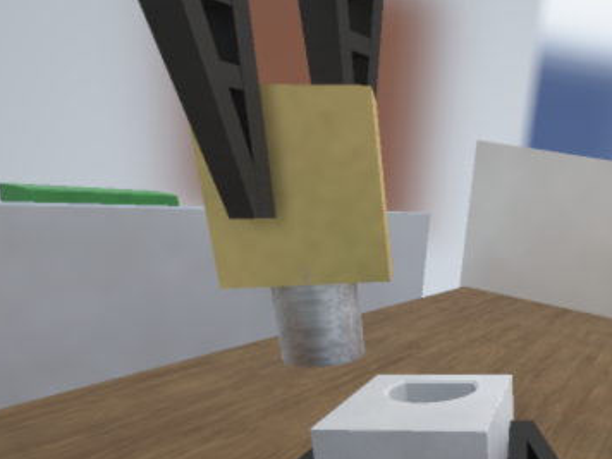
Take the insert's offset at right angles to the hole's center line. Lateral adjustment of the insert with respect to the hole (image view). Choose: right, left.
Right
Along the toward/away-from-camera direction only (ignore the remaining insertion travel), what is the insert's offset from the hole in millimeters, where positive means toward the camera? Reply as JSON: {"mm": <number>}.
{"mm": -15.9}
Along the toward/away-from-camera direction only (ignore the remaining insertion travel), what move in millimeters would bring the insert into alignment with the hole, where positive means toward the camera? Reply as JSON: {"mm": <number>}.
{"mm": 15.9}
